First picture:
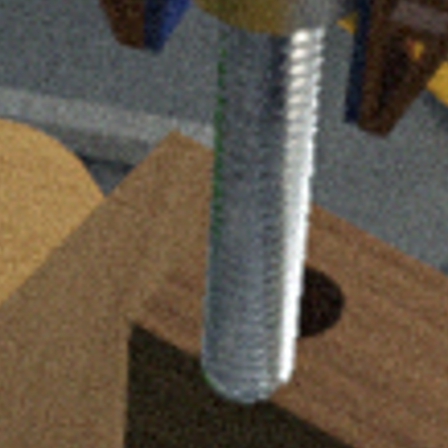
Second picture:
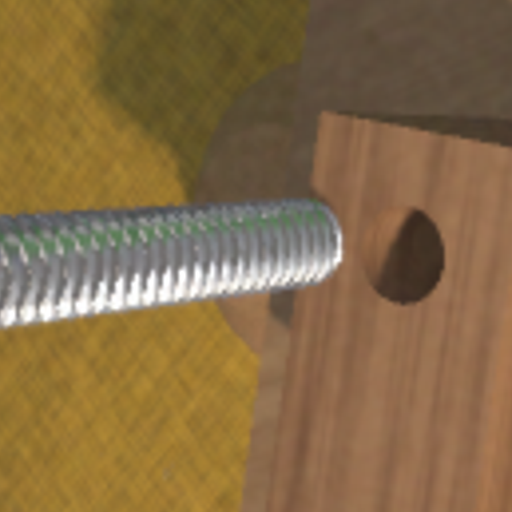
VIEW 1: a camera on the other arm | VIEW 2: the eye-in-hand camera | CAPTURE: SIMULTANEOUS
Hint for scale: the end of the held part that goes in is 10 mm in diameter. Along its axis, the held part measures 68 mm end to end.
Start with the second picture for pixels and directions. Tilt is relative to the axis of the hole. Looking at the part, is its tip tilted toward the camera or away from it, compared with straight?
toward

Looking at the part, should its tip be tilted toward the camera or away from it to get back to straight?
away

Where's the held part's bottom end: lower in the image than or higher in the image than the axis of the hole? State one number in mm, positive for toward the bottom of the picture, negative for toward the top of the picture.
-2.6

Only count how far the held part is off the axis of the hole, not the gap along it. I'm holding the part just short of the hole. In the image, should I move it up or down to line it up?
down

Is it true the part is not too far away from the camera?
No

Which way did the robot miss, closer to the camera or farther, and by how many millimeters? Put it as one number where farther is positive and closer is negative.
+11.6 mm
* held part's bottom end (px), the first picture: (244, 367)
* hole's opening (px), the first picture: (297, 301)
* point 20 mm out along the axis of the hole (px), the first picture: (313, 170)
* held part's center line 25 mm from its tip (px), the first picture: (257, 212)
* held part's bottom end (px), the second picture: (311, 241)
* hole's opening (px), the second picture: (402, 254)
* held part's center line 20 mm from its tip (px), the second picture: (182, 253)
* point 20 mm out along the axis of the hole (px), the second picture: (287, 269)
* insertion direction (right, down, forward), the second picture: [0.50, 0.01, 0.86]
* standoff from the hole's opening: 0.5 mm
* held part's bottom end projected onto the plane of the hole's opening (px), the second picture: (314, 241)
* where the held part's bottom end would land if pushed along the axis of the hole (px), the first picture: (244, 371)
